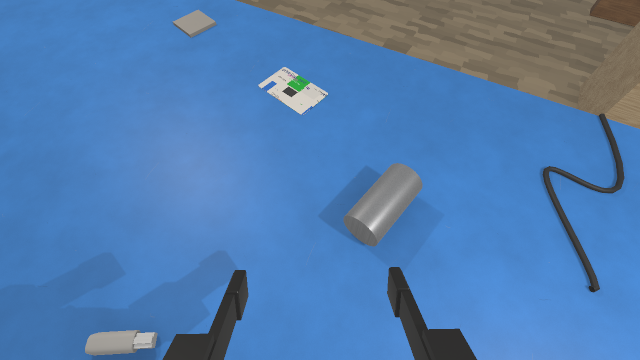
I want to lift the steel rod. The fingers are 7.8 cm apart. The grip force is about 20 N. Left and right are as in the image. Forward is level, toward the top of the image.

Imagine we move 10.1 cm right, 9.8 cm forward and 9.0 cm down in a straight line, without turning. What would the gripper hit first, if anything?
The steel rod
